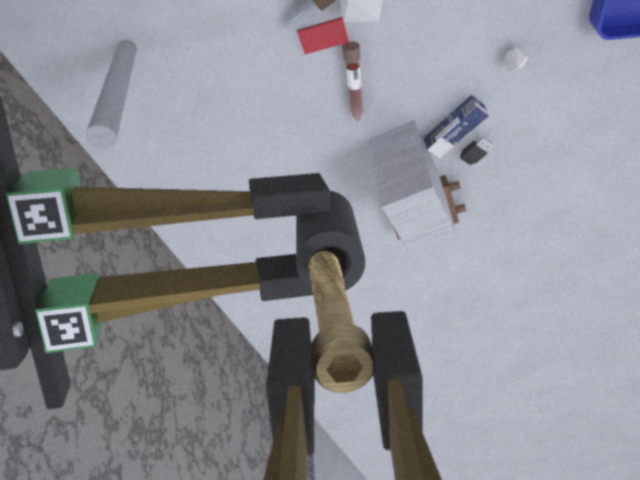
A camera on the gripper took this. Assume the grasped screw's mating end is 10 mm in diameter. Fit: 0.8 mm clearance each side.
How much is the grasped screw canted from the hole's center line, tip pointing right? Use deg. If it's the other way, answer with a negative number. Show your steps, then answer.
Tip at (323, 264)
50 mm back along its center line: (340, 348)
If it were straight, that would be at (332, 349)
The difference has a component of 8.1 px right
At about 3.95 px/mm, that's 8.1 / 3.95 = 2.1 mm
Its rear end leans asin(2.1 / 50) = 2° that way, so its tip points left
Answer: -2

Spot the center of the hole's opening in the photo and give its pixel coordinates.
(331, 263)

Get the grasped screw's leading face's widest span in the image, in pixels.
29 px

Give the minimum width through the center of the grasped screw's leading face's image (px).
26 px

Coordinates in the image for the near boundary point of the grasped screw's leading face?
(322, 251)

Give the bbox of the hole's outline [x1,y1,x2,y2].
[313, 247, 348, 279]

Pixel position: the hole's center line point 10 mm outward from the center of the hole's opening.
(332, 277)

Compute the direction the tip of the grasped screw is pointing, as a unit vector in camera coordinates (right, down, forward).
[-0.11, -0.38, 0.92]

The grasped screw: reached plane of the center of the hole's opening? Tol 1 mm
yes

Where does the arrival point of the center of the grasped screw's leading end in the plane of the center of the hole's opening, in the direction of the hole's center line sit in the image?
(323, 263)
